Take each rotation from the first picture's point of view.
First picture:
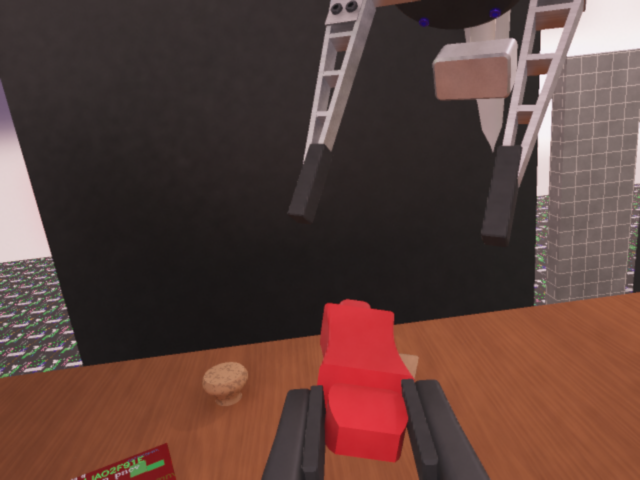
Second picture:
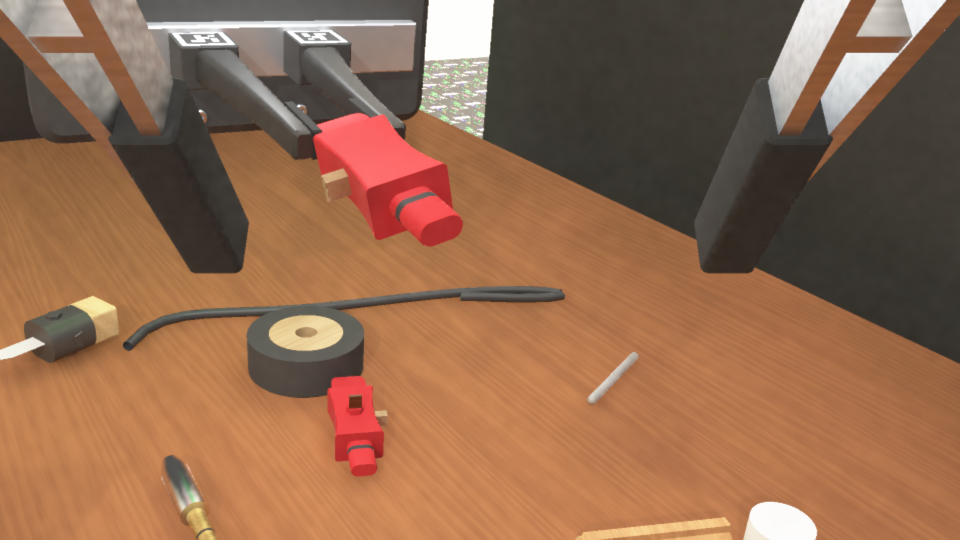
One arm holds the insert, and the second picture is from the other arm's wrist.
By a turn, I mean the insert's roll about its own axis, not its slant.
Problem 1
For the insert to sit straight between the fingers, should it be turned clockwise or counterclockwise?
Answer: Counterclockwise
